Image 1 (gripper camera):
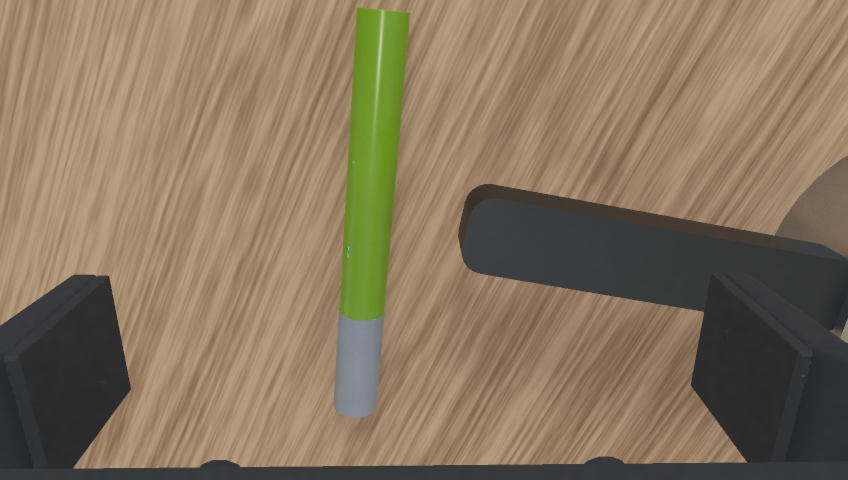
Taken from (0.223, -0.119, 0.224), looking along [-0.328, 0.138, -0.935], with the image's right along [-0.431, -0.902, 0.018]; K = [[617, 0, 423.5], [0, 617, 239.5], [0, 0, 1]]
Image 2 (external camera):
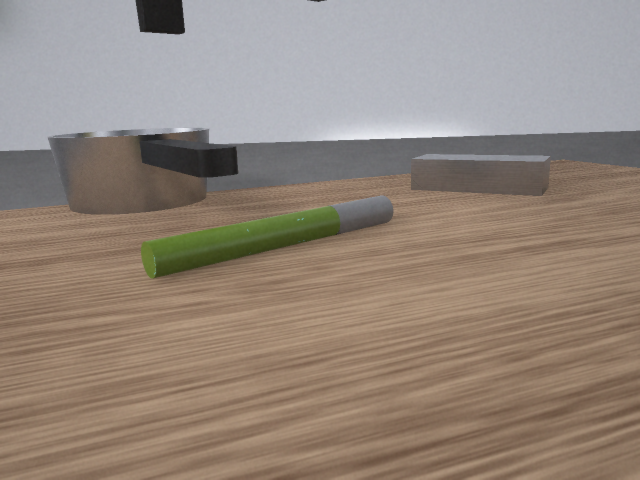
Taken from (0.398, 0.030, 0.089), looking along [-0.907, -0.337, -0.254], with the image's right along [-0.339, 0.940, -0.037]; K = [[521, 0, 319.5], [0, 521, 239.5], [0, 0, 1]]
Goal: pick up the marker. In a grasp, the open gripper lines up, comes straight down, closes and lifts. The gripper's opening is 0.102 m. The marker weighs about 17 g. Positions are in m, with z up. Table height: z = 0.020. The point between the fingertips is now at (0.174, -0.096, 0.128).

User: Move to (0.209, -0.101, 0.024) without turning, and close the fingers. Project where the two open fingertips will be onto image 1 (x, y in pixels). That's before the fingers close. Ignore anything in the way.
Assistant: (215, 75) and (541, 75)

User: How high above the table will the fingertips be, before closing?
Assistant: 0.004 m

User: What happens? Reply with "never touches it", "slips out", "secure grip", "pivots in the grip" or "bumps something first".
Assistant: secure grip

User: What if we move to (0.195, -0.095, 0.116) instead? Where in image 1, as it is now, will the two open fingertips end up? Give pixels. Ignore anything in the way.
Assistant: (77, 212) and (635, 211)

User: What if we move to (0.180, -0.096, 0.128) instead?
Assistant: (102, 307) and (690, 305)

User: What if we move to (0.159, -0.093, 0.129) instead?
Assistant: (157, 410) and (709, 406)

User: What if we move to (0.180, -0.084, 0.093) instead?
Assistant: (128, 258) and (574, 256)
